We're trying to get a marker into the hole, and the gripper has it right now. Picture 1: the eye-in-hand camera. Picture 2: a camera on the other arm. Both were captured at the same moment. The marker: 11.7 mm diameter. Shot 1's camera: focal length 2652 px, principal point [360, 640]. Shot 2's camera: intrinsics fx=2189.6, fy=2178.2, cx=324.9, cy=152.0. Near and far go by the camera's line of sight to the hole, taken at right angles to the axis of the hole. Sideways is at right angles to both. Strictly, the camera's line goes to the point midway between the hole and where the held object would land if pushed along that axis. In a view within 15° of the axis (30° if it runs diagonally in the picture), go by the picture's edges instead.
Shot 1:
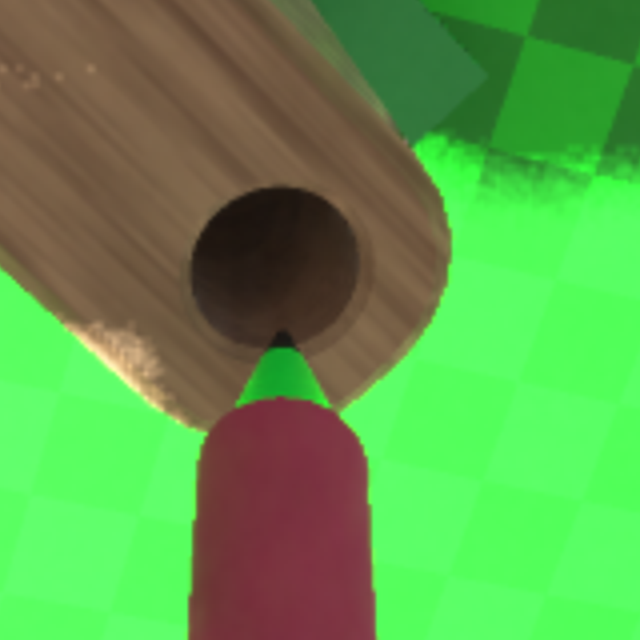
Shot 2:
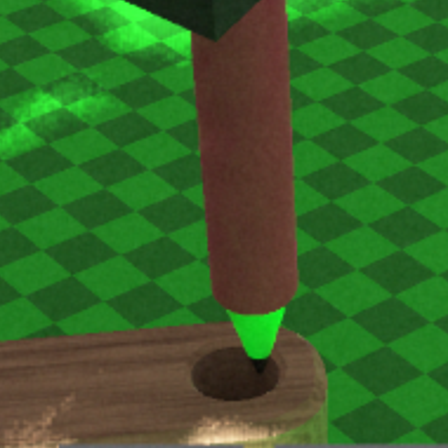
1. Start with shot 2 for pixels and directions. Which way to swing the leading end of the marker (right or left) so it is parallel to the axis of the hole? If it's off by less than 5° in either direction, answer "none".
none
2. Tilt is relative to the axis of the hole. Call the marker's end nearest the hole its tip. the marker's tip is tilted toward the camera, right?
no
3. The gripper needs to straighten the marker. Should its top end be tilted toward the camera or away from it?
away
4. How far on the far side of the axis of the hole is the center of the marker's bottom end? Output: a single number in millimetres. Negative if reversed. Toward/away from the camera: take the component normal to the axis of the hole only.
-2.6
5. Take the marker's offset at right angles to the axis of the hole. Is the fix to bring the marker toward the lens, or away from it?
Away from the lens, 2.6 mm.
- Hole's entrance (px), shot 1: [277, 273]
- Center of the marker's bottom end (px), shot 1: [282, 336]
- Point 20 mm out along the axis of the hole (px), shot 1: [331, 383]
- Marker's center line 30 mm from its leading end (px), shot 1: [282, 568]
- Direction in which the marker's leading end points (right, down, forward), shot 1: [-0.02, -0.59, 0.81]
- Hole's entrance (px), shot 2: [235, 368]
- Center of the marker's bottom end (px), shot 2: [260, 370]
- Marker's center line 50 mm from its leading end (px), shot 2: [244, 114]
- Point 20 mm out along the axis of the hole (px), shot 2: [230, 253]
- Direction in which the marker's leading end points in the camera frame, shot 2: [0.02, 0.71, 0.70]
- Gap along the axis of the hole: 1.5 mm
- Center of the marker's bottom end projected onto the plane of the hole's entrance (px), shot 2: [260, 379]
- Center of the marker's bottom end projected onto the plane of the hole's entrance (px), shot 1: [279, 328]
